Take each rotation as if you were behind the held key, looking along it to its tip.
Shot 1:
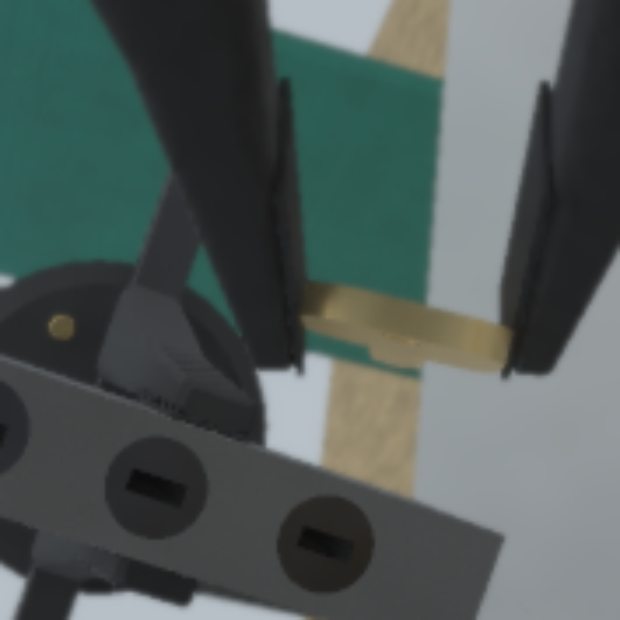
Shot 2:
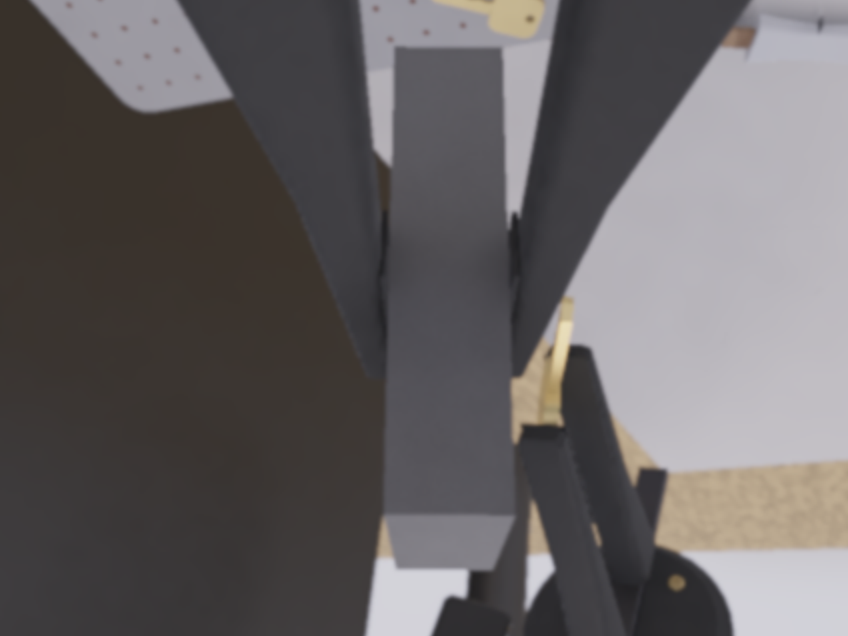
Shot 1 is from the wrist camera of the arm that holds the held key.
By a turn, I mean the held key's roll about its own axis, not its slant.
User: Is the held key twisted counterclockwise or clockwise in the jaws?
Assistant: clockwise
